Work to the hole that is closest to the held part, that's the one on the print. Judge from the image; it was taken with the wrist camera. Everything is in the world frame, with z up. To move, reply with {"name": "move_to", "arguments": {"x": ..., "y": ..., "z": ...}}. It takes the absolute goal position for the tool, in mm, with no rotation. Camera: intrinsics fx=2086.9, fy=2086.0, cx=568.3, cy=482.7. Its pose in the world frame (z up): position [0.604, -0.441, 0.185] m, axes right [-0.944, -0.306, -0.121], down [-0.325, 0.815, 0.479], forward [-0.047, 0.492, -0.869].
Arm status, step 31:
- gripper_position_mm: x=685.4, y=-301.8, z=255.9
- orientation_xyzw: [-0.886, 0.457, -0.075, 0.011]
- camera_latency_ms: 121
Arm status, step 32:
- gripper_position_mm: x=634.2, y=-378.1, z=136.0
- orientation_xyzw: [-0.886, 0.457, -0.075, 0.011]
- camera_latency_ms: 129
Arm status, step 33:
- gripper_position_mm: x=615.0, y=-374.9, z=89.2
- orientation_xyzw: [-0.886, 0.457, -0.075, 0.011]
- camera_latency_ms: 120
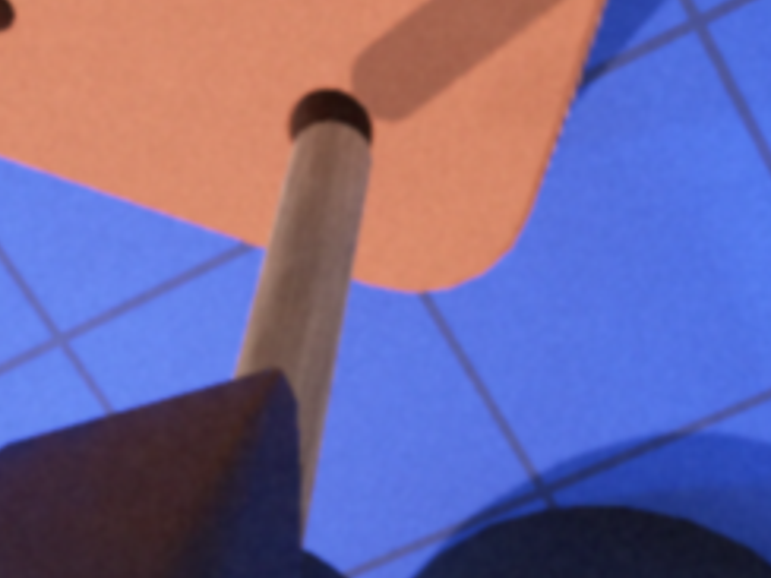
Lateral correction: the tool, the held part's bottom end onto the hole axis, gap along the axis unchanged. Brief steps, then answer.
Now at x=615.0, y=-374.9, z=89.2
Move by x=1.5, y=0.8, z=0.0
x: 615.0 + 1.5 = 616.5
y: -374.9 + 0.8 = -374.1
z: 89.2 + 0.0 = 89.2
Answer: {"name": "move_to", "arguments": {"x": 616.5, "y": -374.1, "z": 89.2}}
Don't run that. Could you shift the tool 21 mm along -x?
{"name": "move_to", "arguments": {"x": 594.0, "y": -374.9, "z": 89.2}}
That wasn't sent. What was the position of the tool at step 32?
x=634.2, y=-378.1, z=136.0
